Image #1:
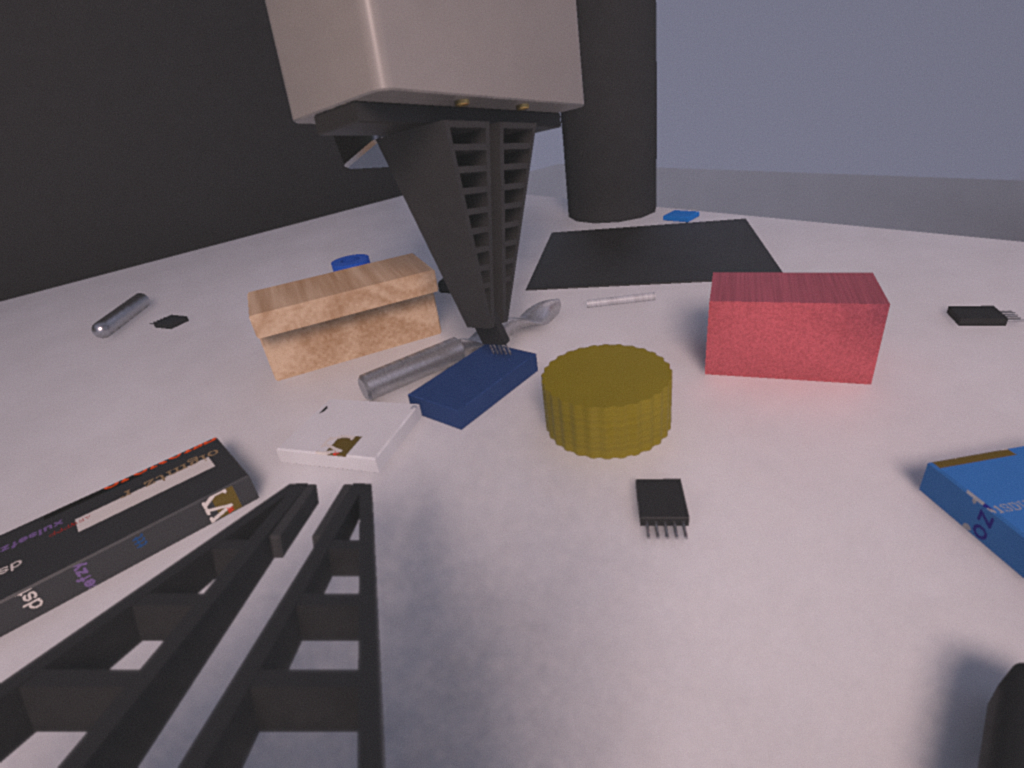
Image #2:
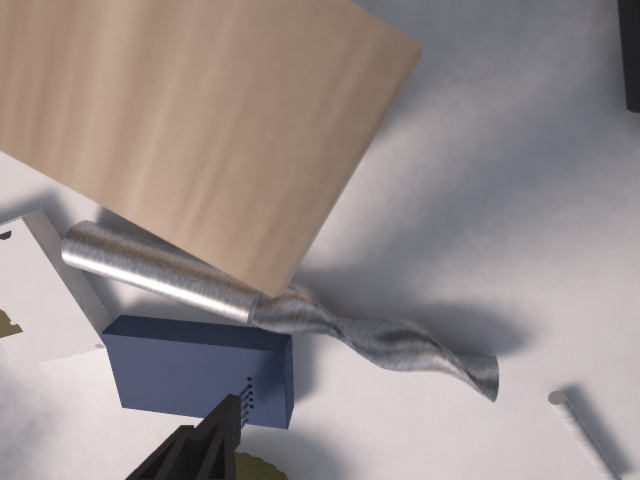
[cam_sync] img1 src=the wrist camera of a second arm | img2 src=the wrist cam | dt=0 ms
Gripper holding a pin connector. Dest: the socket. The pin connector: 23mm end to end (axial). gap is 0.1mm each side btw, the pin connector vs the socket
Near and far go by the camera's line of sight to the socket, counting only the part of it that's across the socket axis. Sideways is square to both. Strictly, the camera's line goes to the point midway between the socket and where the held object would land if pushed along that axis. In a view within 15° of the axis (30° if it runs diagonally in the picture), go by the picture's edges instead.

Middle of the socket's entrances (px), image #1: (500, 357)
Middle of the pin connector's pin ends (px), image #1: (502, 353)
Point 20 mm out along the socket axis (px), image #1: (494, 316)
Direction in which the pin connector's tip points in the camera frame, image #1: [0.38, 0.78, 0.50]
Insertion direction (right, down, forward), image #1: [0.12, 0.86, 0.49]
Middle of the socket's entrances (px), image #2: (250, 393)
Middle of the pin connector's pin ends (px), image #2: (247, 404)
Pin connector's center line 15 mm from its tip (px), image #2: (215, 440)
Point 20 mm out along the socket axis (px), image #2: (223, 457)
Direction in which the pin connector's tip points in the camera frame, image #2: [0.34, -0.19, 0.92]
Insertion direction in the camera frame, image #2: [0.15, -0.39, 0.91]
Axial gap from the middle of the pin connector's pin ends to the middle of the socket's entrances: 2.3 mm
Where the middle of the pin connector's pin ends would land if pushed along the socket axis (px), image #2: (250, 397)
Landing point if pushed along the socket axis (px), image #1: (502, 358)
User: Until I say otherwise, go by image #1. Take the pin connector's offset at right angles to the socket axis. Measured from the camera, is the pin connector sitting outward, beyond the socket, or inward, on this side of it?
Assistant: Inward
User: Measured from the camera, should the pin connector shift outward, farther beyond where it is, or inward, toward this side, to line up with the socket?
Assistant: Outward
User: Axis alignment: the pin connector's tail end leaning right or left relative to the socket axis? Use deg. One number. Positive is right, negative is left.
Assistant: -15.7
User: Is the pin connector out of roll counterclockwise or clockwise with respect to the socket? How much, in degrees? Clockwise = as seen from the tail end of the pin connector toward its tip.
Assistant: Clockwise, 0.4 degrees
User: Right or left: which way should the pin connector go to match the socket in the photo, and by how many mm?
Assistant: Left, 1.0 mm
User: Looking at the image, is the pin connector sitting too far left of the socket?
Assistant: No
